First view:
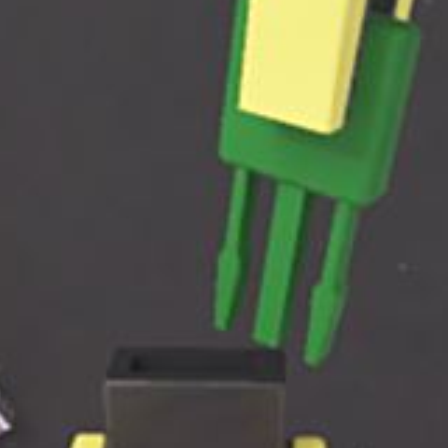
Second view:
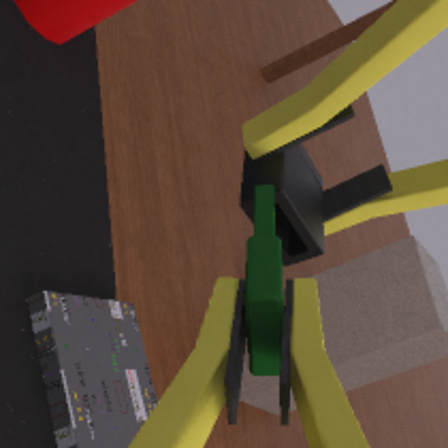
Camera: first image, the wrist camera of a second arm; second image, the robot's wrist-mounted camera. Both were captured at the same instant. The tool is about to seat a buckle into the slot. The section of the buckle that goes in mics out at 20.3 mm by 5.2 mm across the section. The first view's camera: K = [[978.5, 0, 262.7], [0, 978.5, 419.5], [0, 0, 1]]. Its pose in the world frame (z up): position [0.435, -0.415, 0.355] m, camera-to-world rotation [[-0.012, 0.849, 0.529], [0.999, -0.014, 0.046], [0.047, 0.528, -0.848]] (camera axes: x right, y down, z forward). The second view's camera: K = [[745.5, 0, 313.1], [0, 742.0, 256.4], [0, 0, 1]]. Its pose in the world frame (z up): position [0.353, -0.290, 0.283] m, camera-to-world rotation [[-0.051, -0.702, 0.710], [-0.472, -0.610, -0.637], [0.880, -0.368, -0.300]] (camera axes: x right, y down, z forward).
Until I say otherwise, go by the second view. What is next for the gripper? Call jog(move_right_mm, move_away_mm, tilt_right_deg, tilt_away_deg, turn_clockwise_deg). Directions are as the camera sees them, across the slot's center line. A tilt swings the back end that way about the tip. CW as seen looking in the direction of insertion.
jog(5.2, 10.9, -2, 10, -25)
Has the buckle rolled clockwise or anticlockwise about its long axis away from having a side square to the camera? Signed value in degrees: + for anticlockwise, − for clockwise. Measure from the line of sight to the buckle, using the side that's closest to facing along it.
2
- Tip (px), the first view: (271, 339)
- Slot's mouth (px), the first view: (197, 364)
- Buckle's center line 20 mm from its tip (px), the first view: (291, 224)
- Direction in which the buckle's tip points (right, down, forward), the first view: [-0.15, 0.80, 0.58]
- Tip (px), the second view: (265, 214)
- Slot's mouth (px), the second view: (283, 230)
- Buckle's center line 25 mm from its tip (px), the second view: (265, 268)
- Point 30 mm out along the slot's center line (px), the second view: (280, 310)
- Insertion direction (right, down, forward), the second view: [0.00, -0.72, 0.69]
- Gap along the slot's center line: 0.0050 m
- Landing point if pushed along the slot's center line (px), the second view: (266, 201)
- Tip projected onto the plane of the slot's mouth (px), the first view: (270, 367)
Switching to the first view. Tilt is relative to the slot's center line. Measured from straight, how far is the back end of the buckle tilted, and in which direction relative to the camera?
7°, toward the camera
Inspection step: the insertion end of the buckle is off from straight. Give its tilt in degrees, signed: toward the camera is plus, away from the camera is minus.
-7°
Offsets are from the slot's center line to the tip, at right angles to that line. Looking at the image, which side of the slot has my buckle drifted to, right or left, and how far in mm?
Right, 12.0 mm
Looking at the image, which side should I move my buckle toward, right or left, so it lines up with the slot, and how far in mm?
Left, 12.0 mm
